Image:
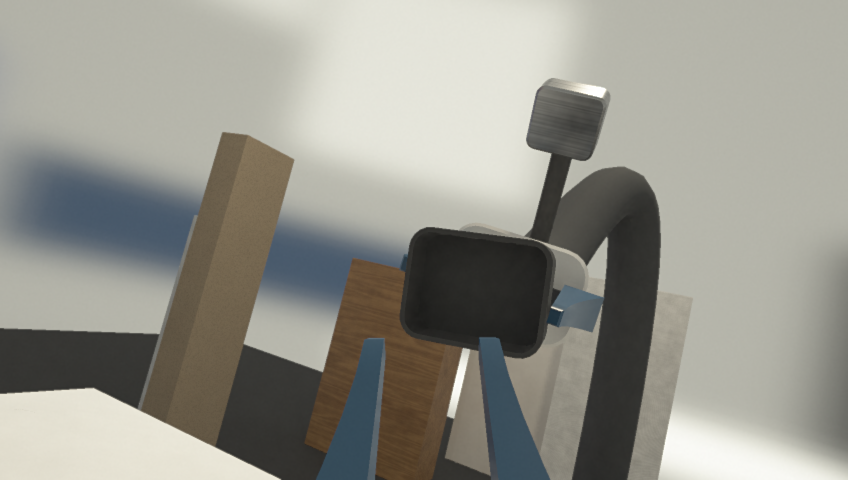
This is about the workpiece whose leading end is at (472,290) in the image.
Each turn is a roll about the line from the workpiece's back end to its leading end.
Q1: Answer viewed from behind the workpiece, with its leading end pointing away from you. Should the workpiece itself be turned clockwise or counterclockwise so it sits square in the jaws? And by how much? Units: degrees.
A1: 10° counterclockwise
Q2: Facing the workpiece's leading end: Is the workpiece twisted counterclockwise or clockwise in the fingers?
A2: Counterclockwise
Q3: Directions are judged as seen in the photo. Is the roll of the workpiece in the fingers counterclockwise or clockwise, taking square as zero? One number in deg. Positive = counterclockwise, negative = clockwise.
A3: 10
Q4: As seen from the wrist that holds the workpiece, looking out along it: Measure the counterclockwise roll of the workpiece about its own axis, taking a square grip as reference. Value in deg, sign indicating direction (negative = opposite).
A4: -10
